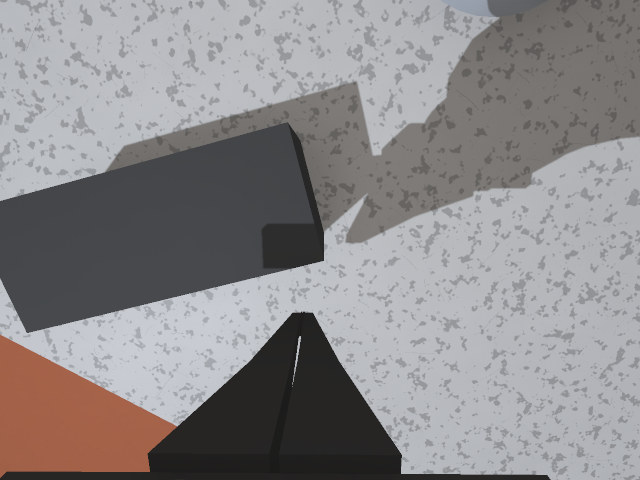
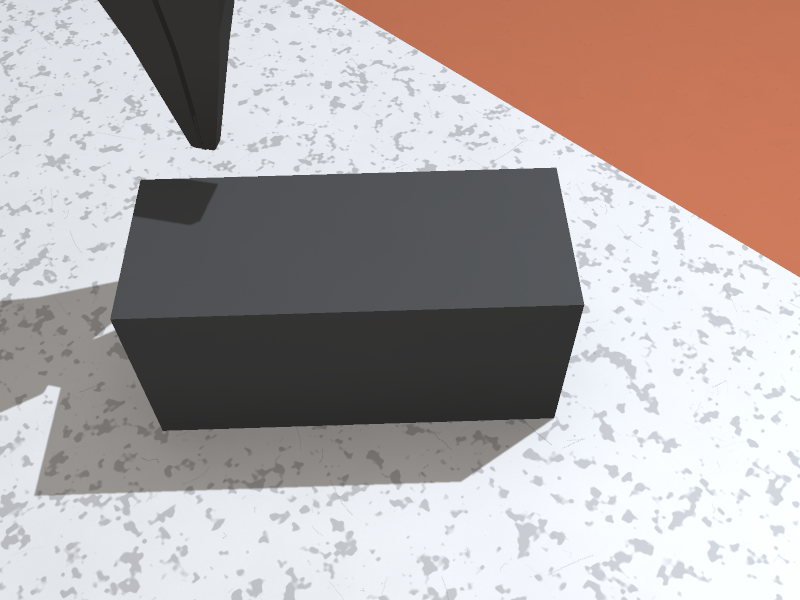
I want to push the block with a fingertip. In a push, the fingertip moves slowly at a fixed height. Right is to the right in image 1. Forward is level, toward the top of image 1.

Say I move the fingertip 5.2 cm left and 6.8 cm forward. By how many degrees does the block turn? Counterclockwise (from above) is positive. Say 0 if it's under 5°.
34
